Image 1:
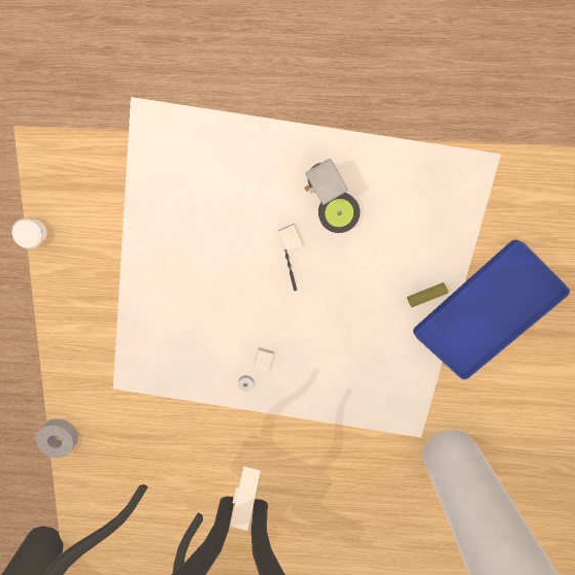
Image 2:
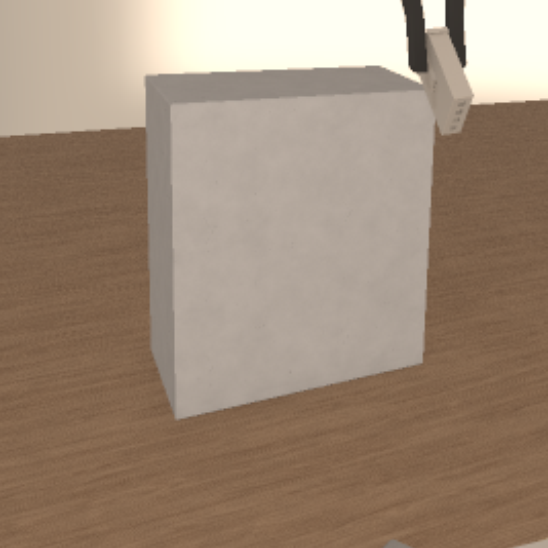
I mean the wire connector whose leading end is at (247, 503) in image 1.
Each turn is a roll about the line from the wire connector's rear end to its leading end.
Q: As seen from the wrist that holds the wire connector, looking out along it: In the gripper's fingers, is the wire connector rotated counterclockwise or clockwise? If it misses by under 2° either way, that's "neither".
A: Clockwise
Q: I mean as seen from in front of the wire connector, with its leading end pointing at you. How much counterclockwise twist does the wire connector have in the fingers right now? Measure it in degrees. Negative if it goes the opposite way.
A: 8
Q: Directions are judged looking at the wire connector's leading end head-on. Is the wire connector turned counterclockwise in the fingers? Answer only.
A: Yes
